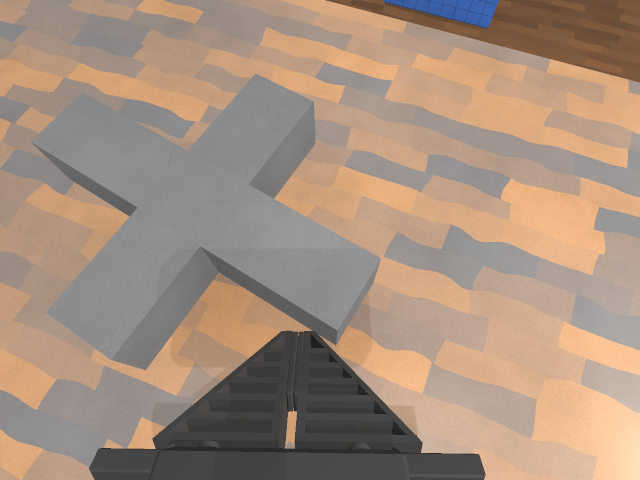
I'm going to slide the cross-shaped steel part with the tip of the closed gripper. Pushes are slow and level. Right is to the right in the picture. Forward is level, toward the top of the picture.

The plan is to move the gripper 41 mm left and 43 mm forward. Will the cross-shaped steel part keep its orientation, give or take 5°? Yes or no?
Yes

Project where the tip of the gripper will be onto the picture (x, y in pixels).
[192, 224]
